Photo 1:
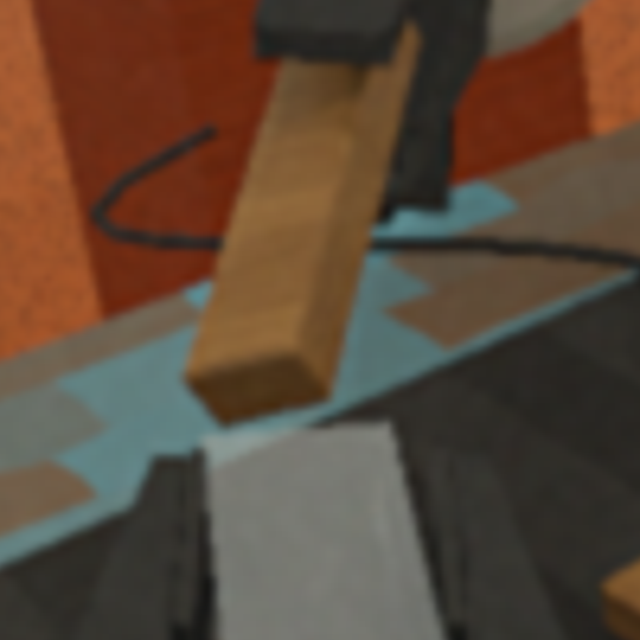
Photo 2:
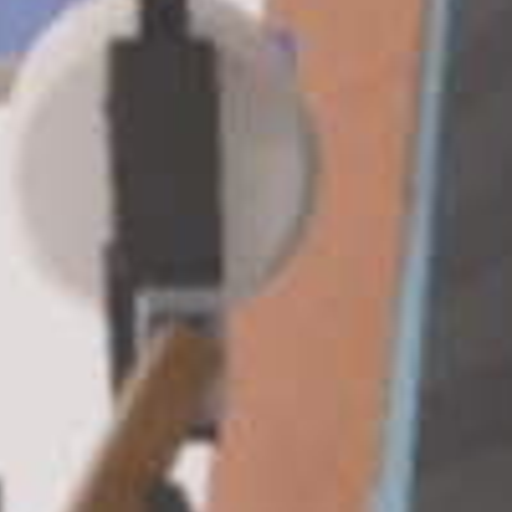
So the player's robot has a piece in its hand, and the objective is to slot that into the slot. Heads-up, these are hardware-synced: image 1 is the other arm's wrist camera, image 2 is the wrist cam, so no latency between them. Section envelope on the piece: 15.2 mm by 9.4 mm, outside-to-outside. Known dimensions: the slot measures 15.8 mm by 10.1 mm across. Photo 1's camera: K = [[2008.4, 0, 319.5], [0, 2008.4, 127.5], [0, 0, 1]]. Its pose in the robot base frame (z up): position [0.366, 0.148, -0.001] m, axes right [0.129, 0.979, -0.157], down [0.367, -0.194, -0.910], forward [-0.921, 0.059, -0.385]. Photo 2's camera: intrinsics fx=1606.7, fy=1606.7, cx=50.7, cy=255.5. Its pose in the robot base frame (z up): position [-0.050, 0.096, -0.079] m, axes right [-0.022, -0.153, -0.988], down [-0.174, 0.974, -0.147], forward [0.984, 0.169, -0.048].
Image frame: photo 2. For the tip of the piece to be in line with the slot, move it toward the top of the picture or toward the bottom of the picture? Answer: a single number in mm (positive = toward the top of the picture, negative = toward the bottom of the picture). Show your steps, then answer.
Tip at (176, 367), slot at (184, 362)
Gap along the axis ≈ 14.8 mm
Pushed straight in, it lands at (173, 342)
Its miss has a component of 19.7 px toward the top of the picture
Scale that way ≈ 6.34 px/mm
Offset = 19.7 / 6.34 = 3.1 mm
=> -3.1

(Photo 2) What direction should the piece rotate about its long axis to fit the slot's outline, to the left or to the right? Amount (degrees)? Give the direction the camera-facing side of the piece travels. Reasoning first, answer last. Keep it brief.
Across its tip, its midline runs from (152, 352) to (200, 382)
Matched to the slot, that would run from (149, 364) to (203, 371)
So it's rolled about 30° to the right
=> Left, 30°

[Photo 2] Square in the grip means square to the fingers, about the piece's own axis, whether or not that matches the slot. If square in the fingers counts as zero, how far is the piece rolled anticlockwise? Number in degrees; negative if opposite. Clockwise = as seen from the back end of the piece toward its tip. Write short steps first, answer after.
Across its tip, its midline runs from (152, 352) to (200, 382)
Square in the fingers, that would run from (149, 363) to (203, 372)
So it's rolled about 27° clockwise
=> -27

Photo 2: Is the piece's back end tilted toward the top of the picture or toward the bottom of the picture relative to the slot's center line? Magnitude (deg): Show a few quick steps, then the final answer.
Tip at (176, 367)
30 mm back along its center line: (118, 488)
If it were straight, that would be at (182, 430)
The difference has a component of 65.4 px toward the bottom of the picture
At about 7.54 px/mm, that's 65.4 / 7.54 = 8.7 mm
Its back end leans asin(8.7 / 30) = 17° that way, so its tip points toward the top of the picture
=> Down, 17°

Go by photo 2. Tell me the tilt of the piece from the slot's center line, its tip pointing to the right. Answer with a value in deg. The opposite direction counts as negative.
15

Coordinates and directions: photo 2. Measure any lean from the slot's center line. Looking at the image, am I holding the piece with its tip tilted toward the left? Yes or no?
No

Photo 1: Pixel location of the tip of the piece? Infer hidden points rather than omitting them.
(254, 392)

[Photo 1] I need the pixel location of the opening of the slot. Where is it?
(296, 483)

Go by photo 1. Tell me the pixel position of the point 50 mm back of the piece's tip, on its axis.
(338, 98)

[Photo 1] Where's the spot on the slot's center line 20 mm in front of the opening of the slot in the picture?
(279, 377)

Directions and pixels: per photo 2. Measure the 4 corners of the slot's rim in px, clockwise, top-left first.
(151, 311), (218, 312), (215, 412), (150, 411)

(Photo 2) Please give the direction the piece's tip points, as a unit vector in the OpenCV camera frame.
[0.31, -0.46, 0.83]

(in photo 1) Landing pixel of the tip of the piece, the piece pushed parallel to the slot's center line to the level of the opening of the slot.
(266, 472)

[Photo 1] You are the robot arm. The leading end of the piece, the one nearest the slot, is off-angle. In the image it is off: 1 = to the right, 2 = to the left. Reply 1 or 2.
2

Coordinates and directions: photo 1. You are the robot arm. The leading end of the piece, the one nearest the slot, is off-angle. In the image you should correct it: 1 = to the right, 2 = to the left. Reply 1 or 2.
1
